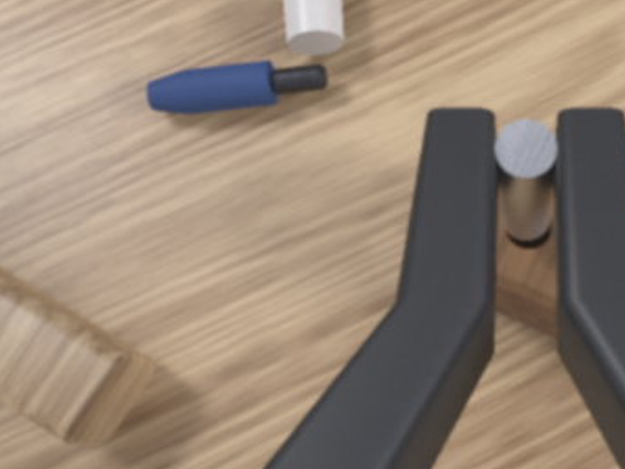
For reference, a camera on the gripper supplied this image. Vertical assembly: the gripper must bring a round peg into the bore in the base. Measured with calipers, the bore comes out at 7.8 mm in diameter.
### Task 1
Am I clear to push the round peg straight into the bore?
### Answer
Yes. It's lined up and straight, so slide it straight in.
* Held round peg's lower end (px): (526, 216)
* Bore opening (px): (528, 226)
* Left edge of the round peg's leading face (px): (501, 216)
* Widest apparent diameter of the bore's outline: 47 px
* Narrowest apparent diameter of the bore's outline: 46 px
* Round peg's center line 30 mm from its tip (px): (526, 155)
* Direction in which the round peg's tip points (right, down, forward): [0.00, 0.33, 0.94]
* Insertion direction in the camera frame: [0.00, 0.33, 0.94]
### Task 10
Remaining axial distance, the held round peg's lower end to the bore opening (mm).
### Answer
Unclear from nearly end-on: probably 0 to 15 mm. A look from the side would help.
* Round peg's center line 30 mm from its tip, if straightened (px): (526, 155)
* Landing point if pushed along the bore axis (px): (526, 228)
